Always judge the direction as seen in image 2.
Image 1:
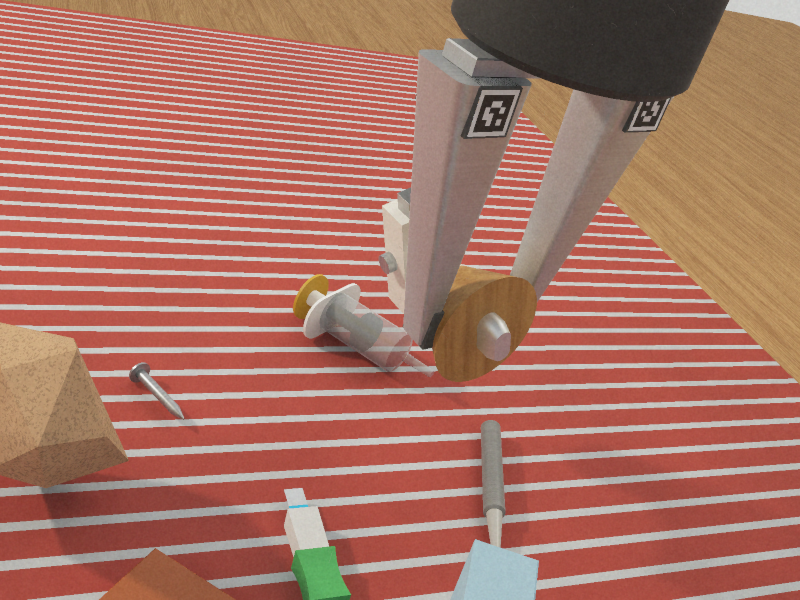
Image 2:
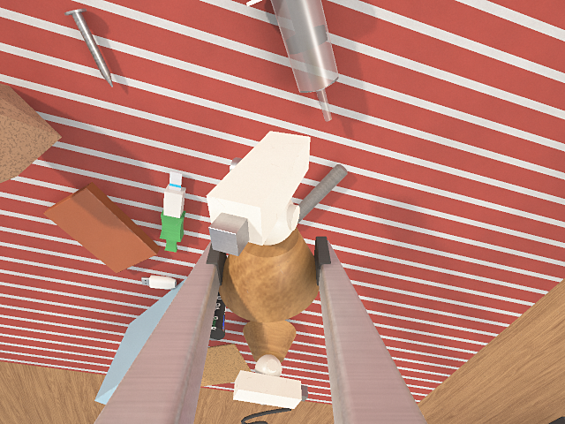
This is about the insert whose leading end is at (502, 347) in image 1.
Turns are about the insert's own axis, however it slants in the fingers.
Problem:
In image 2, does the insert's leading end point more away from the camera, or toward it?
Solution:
Away
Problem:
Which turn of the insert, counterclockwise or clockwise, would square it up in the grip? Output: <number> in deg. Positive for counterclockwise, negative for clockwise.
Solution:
20
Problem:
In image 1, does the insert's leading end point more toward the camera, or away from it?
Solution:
Toward
